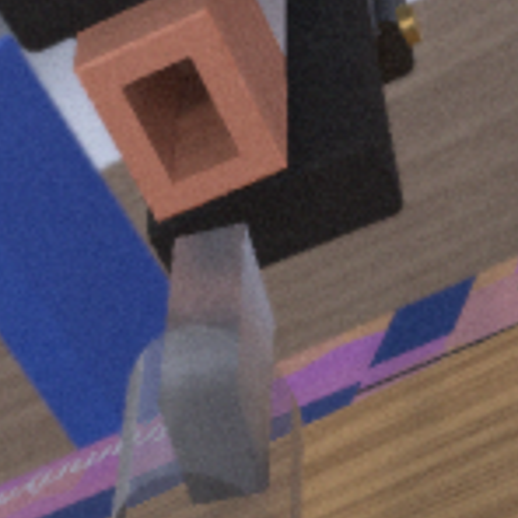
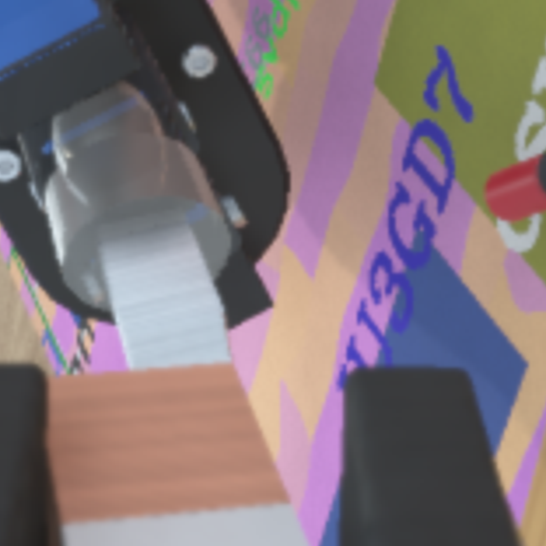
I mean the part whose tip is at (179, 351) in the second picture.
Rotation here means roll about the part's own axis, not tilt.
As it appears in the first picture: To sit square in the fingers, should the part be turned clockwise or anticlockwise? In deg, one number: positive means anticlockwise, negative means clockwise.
-16
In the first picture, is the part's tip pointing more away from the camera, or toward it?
Away
